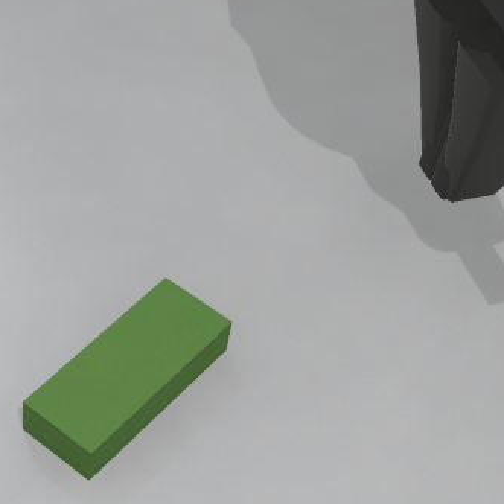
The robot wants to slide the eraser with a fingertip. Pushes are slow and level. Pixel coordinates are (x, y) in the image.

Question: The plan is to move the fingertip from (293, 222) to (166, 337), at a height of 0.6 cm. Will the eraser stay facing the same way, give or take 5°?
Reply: Yes
